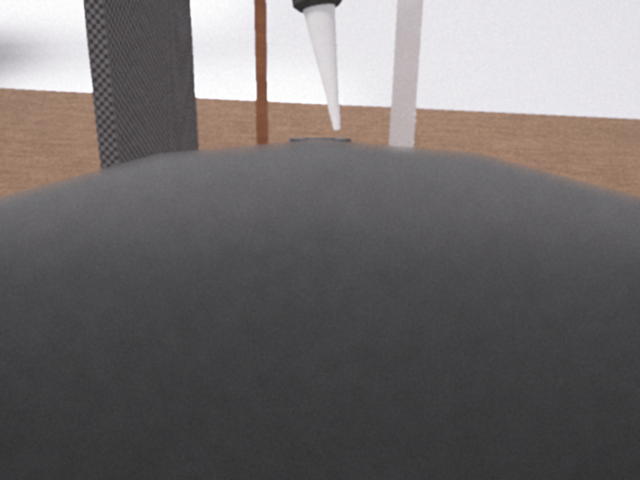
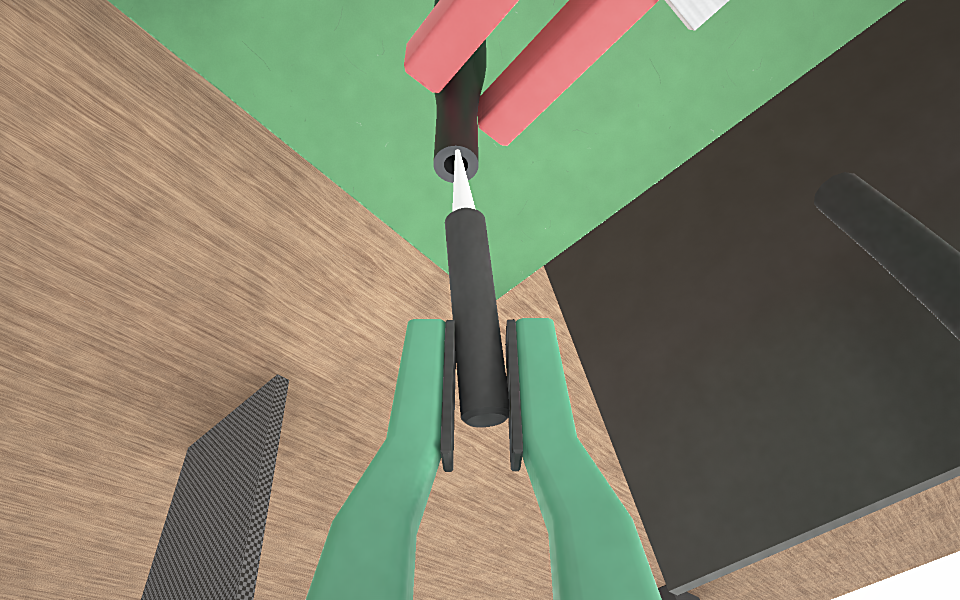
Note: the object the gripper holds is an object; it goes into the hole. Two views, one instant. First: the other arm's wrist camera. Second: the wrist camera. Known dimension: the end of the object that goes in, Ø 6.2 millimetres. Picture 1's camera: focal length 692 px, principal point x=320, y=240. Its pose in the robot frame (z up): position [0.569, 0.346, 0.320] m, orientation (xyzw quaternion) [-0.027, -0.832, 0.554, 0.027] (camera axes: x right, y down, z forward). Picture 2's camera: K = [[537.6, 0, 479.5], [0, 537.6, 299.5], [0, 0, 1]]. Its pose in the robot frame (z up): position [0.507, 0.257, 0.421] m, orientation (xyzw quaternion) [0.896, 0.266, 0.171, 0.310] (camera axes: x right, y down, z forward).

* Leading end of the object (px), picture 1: x=337, y=129
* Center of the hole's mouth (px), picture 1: x=320, y=138
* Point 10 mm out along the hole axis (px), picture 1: x=320, y=88
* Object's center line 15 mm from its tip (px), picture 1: x=325, y=52
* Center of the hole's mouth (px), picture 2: x=456, y=165
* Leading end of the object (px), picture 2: x=457, y=151
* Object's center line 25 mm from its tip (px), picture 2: x=465, y=224
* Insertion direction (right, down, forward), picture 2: [-0.02, -0.77, 0.63]
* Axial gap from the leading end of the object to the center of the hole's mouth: 2 mm
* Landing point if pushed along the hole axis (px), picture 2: x=457, y=147
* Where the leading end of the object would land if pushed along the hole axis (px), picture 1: x=337, y=139
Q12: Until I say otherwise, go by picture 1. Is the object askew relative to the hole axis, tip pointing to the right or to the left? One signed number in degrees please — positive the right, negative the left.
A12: 9
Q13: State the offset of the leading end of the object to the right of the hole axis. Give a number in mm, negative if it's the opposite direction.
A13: 3
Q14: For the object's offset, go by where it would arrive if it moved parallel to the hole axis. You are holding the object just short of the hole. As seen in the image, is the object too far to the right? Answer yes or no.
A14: Yes
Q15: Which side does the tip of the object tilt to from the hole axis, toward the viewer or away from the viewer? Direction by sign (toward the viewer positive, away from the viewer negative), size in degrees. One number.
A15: 3
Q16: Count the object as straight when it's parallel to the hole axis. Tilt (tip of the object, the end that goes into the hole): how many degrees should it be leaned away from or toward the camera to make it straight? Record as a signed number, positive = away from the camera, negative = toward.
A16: 3°
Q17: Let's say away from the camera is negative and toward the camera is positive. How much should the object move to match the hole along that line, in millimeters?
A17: -5 mm
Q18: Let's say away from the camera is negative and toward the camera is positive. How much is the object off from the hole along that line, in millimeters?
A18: +5 mm
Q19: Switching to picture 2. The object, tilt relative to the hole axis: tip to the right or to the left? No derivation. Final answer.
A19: Left
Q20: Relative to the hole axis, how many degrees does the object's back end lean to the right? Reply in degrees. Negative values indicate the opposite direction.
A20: 5
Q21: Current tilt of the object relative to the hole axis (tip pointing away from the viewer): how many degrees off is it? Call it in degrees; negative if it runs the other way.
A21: -8
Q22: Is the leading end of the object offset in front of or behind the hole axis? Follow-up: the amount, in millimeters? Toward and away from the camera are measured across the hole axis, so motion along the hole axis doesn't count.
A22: In front, 6 mm
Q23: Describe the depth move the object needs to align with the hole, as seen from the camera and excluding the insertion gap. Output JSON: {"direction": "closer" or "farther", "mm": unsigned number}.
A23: {"direction": "farther", "mm": 6}
